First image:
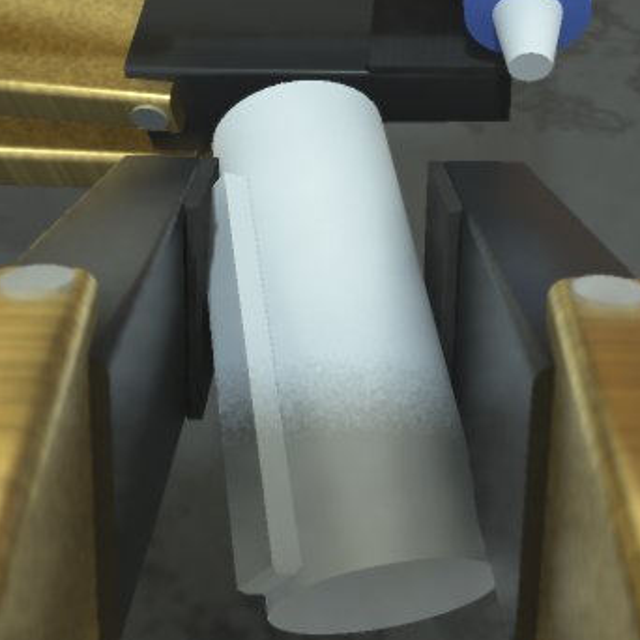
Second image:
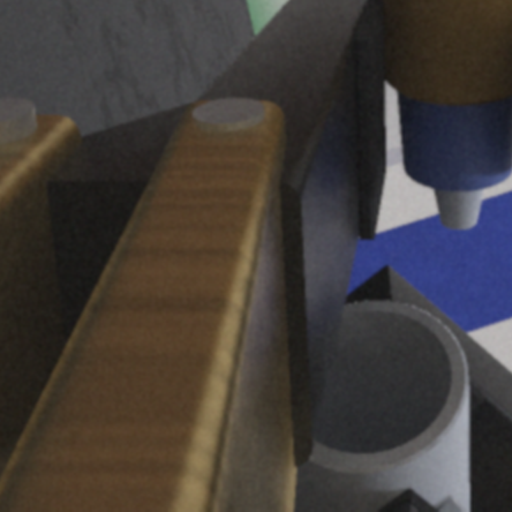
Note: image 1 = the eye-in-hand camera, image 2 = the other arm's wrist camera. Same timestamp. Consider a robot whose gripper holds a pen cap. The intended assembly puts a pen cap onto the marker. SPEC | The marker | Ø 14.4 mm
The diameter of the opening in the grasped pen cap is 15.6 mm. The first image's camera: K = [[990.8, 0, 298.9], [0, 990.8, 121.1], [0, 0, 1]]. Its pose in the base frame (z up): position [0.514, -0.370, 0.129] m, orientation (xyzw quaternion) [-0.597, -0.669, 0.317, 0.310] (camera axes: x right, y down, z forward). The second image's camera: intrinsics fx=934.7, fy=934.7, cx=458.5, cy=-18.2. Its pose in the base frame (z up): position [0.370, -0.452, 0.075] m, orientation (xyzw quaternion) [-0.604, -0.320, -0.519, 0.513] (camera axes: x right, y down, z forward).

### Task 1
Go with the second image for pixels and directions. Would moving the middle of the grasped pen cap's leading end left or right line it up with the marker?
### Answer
right
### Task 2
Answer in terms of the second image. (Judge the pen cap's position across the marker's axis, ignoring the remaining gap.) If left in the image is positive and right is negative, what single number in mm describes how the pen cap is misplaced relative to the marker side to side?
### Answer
+10 mm
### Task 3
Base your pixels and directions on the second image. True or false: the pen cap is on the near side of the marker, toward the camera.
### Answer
True
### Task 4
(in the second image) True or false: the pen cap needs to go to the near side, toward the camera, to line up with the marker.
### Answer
False
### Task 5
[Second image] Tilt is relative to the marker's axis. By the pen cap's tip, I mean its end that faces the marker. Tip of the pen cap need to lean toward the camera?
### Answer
No
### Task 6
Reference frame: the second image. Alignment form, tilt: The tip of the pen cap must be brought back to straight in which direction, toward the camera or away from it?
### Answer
The tip must be brought back 14° away from the camera.
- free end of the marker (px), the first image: [530, 67]
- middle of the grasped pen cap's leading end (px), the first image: [297, 136]
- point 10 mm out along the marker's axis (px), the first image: [534, 147]
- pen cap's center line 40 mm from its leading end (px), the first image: [366, 501]
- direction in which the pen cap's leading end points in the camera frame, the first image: [-0.15, -0.76, 0.64]
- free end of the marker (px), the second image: [458, 220]
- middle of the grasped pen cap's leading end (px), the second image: [369, 377]
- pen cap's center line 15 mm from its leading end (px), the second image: [378, 472]
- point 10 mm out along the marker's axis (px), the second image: [458, 293]
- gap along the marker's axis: 0.002 m
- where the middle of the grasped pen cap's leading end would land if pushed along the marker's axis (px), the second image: [369, 355]
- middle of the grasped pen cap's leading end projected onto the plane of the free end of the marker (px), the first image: [299, 119]
